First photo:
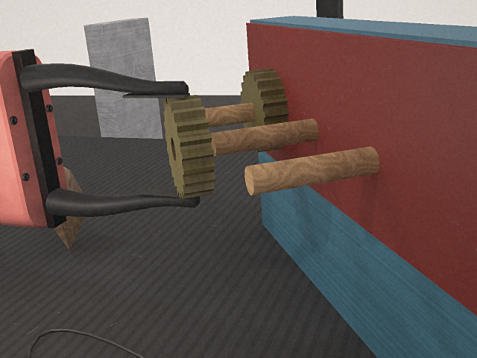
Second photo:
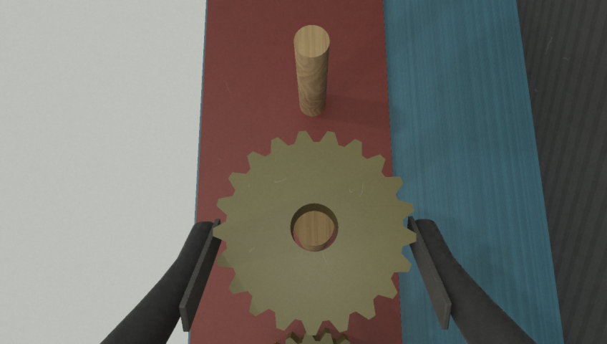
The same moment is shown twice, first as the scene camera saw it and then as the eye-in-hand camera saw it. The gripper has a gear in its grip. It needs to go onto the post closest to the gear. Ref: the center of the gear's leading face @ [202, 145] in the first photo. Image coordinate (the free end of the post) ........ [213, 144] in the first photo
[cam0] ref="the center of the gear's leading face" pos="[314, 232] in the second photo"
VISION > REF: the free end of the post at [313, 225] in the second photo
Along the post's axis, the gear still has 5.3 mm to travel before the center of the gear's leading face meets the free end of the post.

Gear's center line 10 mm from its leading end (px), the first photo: [184, 147]
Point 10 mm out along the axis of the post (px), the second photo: [313, 222]
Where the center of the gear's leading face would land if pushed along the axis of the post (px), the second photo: [314, 233]
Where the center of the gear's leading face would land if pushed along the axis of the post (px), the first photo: [212, 143]
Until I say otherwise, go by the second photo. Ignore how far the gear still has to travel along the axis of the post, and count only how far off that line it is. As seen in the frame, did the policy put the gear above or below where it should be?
Below
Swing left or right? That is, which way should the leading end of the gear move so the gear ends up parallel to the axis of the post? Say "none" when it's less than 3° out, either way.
none
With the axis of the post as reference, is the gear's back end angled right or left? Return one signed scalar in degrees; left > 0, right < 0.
0
